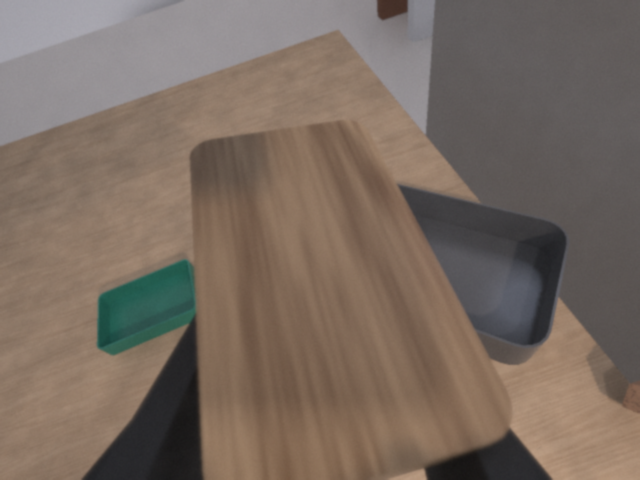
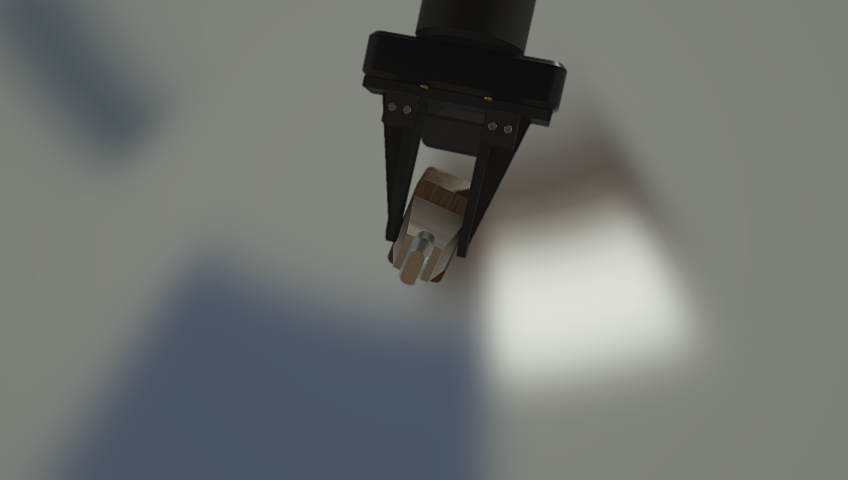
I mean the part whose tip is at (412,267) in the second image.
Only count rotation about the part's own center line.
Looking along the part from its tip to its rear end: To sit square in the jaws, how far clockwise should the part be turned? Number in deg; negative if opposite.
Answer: -13.7
